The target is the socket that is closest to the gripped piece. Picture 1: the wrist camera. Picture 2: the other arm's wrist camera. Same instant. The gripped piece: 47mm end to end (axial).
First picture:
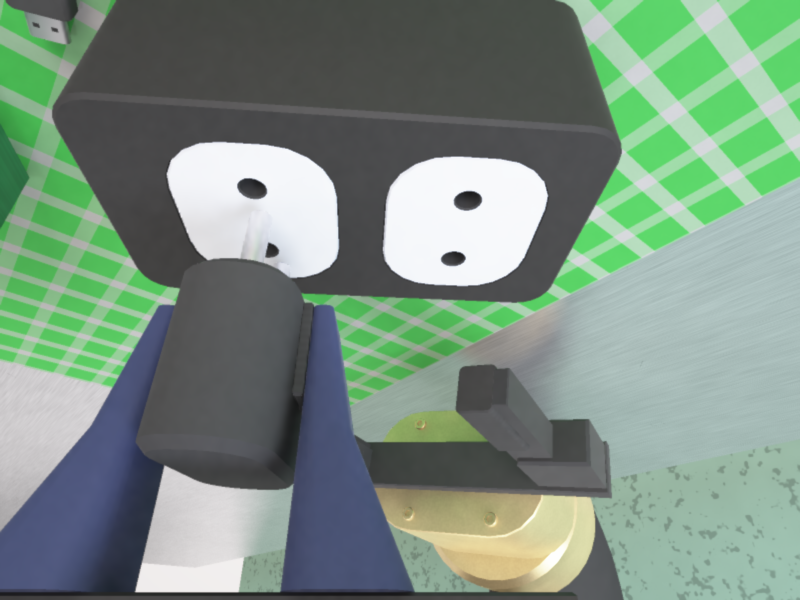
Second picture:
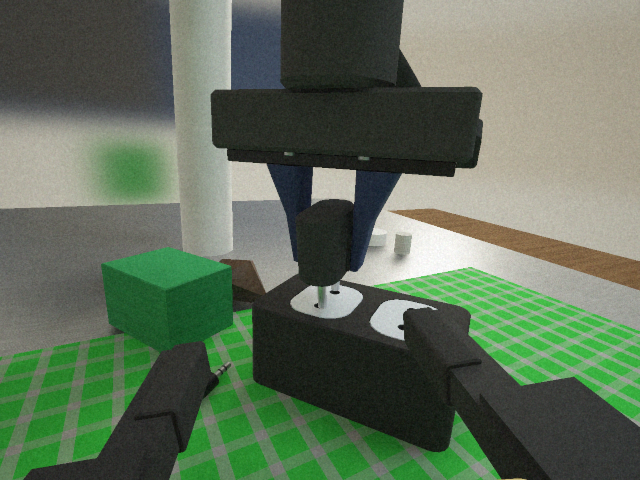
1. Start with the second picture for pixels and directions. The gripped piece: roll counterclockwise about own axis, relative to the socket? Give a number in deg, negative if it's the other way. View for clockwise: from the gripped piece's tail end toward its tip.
4
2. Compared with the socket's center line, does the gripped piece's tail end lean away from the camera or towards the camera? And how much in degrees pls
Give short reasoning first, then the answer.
Tip at (329, 298)
30 mm back along its center line: (327, 242)
If it were straight, that would be at (332, 241)
The difference has a component of 1.2 px towards the camera
At about 0.57 px/mm, that's 1.2 / 0.57 = 2.1 mm
Its tail end leans asin(2.1 / 30) = 4° that way, so its tip points away from the camera
Answer: towards, 4°
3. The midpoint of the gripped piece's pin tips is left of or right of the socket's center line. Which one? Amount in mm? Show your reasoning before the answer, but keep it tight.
Tip at (329, 298), socket at (327, 298)
Gap along the axis ≈ 2.4 mm
Pushed straight in, it lands at (329, 302)
Its miss has a component of 1.7 px right
Scale that way ≈ 1.93 px/mm
Offset = 1.7 / 1.93 = 0.9 mm
Answer: right, 0.9 mm
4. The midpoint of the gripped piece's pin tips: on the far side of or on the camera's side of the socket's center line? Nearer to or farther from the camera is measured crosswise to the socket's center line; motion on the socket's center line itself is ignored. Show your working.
The second picture: tip at (329, 298), socket at (327, 298)
The first picture: tip at (272, 242), socket at (259, 221)
Let g be the gap along the axis, d the offset away from the second picture's camera, and s the offset to the right in the second picture
s ≈ 0.9 mm
In the second picture it looks 0.3 mm out along the axis: 0.91 g + 0.42 d = 0.3
In the first picture it looks 3.7 mm out along the axis: 0.77 g - 0.5 d - 0.4 s = 3.7
Solving: g = 2.4 mm, d = -4.4 mm
Answer: camera's side
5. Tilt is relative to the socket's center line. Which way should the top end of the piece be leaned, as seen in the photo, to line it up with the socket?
Right
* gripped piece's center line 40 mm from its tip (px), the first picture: (234, 429)
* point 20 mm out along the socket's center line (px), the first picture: (243, 301)
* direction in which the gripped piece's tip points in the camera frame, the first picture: [0.05, -0.88, 0.48]
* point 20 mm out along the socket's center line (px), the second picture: (329, 262)
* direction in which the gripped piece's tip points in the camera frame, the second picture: [0.03, 0.94, 0.33]
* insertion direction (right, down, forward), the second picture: [-0.04, 0.96, 0.27]
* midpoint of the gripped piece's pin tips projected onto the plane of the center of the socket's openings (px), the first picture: (274, 233)
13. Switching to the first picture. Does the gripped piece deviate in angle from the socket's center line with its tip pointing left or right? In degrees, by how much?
right, 1°
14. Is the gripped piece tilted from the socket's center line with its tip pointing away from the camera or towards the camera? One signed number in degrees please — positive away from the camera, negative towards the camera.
-6
